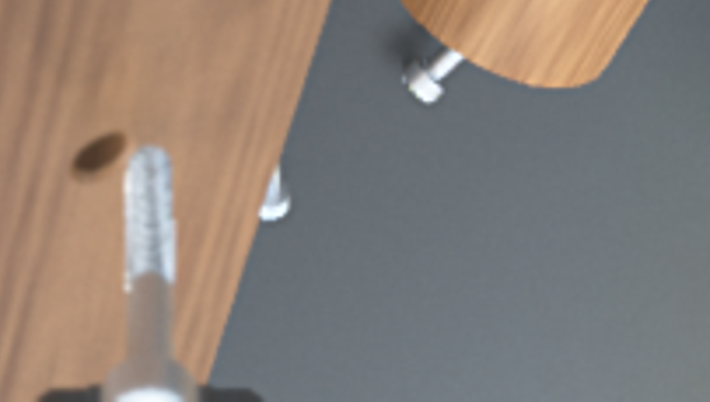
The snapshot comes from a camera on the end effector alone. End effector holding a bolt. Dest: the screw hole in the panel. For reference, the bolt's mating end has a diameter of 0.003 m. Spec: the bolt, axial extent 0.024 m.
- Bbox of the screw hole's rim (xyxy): [76, 136, 130, 178]
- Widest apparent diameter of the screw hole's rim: 60 px
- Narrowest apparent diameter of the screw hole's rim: 32 px

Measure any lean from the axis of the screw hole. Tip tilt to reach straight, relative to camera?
25° toward the camera.

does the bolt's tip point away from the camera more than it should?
yes
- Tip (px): (149, 163)
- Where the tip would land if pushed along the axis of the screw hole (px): (139, 143)
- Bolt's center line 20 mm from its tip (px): (150, 378)
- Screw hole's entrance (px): (103, 157)
